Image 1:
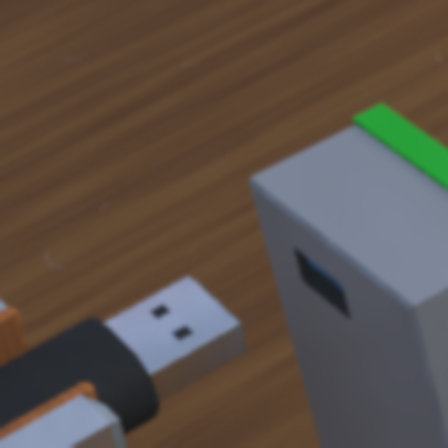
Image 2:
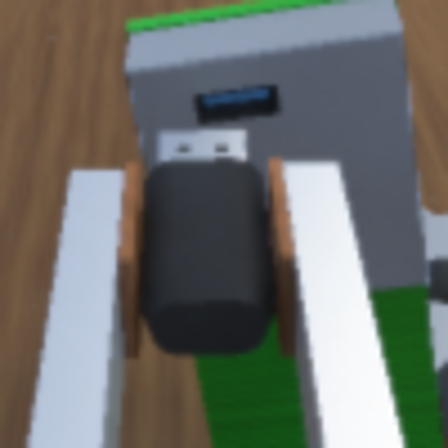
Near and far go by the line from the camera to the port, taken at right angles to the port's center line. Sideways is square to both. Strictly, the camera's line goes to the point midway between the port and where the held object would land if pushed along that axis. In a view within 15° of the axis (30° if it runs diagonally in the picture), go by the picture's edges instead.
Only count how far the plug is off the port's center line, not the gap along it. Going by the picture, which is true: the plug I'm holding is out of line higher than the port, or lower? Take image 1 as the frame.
higher
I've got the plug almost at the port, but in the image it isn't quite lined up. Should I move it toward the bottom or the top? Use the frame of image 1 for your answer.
bottom
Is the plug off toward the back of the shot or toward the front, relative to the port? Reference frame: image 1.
Toward the back
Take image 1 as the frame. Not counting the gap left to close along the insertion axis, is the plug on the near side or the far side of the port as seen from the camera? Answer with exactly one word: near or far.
far
